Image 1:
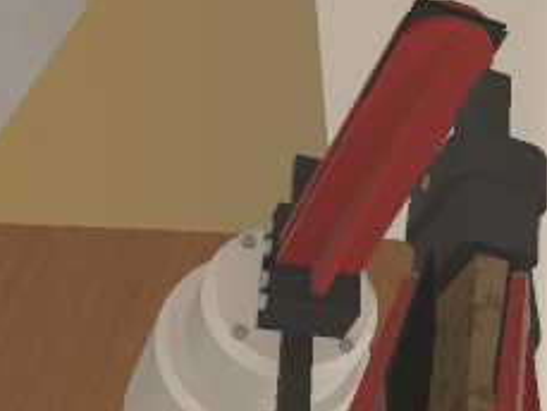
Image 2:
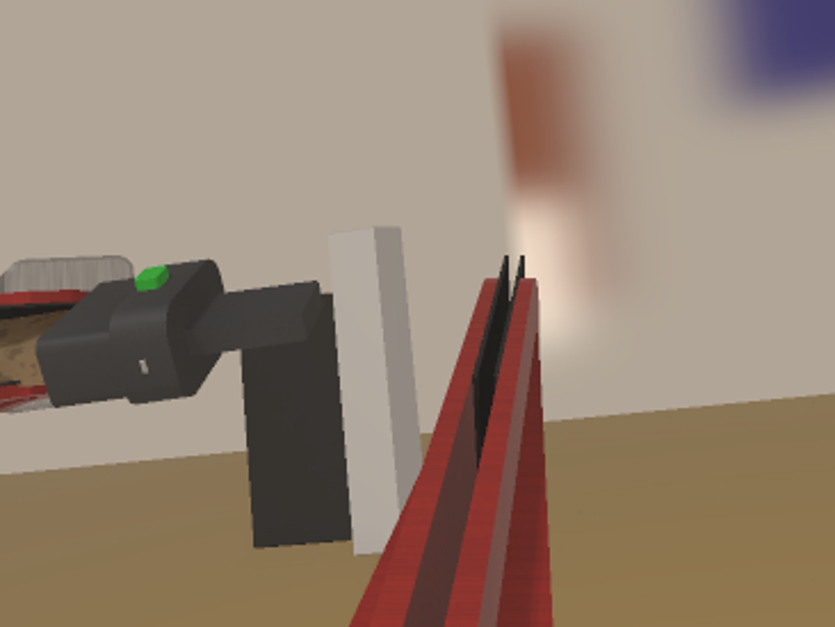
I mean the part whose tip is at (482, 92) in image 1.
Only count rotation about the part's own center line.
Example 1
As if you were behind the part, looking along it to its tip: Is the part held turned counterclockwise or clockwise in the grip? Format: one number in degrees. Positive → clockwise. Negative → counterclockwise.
+29

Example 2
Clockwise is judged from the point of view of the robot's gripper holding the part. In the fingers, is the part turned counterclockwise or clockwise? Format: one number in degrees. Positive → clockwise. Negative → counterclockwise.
+29

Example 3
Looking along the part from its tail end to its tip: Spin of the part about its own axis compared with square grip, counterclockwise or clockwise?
clockwise

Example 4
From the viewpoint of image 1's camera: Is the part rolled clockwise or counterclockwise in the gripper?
clockwise
